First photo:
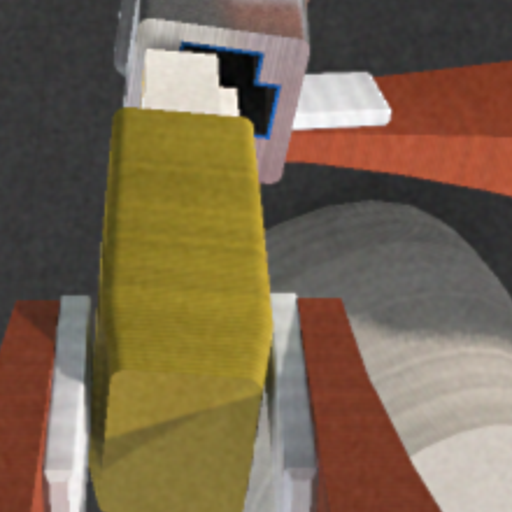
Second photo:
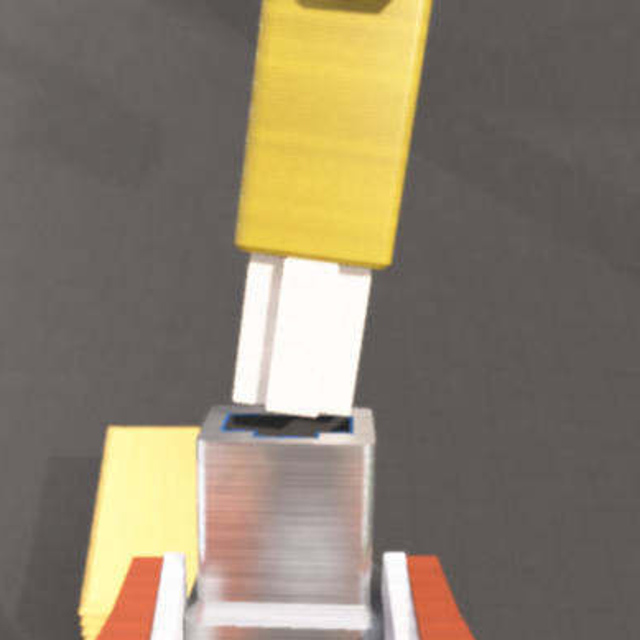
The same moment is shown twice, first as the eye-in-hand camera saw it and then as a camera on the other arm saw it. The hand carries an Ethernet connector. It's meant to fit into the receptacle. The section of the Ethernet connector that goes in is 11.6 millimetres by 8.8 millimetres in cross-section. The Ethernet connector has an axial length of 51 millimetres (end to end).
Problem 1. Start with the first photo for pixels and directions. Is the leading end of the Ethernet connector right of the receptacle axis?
No
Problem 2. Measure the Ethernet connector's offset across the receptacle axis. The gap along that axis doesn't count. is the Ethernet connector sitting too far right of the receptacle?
no
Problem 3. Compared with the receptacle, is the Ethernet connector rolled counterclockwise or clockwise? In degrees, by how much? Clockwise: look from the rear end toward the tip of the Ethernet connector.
3° counterclockwise
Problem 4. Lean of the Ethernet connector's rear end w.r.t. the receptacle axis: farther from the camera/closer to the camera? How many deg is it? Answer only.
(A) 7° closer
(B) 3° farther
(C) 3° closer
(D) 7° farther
A
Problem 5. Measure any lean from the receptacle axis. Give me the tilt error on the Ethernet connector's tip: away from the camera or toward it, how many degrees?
Away from the camera, 7°
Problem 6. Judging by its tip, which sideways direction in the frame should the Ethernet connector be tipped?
Right
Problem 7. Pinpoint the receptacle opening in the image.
(211, 103)
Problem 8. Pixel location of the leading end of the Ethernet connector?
(175, 106)
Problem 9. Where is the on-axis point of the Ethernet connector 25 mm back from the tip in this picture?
(176, 245)
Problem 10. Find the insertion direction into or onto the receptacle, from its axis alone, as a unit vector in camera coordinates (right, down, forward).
[0.03, -0.58, 0.81]
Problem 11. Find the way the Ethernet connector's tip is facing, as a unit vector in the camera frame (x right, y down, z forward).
[0.00, -0.48, 0.88]
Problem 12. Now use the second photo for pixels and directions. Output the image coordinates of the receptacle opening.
(288, 423)
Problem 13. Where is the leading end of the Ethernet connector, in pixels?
(290, 402)
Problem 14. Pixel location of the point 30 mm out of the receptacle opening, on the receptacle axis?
(292, 105)
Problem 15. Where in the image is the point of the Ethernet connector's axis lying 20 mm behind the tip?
(318, 203)
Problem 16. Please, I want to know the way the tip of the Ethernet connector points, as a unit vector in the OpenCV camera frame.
[-0.13, 0.95, 0.29]
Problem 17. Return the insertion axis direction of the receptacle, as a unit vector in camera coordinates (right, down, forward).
[-0.01, 0.96, 0.28]
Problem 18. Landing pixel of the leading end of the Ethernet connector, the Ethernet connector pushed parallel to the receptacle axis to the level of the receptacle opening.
(290, 416)
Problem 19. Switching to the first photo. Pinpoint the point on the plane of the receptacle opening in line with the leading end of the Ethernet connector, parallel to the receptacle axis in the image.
(175, 98)
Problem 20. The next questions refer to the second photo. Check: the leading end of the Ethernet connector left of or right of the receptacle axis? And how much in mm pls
0.2 mm right
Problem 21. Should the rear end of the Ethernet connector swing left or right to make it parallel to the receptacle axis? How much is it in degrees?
7° left
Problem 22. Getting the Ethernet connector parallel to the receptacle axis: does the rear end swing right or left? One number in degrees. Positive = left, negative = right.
7
